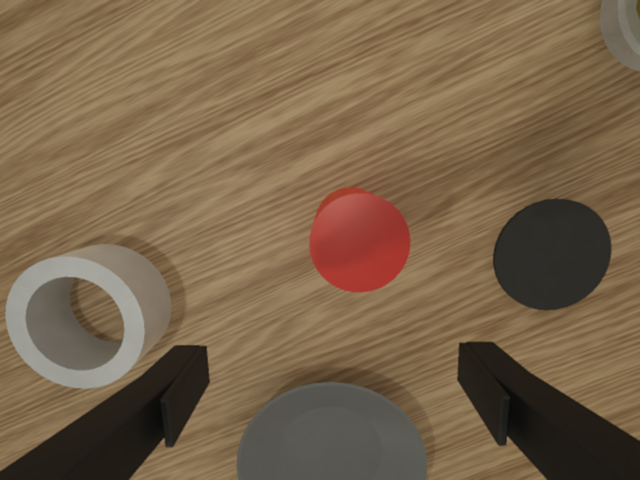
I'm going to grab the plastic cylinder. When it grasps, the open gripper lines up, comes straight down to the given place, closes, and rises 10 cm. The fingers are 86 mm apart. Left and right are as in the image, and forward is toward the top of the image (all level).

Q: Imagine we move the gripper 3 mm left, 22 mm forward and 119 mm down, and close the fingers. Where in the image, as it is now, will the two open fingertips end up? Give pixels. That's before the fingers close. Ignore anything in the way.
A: [260, 239] and [390, 237]

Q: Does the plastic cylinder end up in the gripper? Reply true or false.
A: false
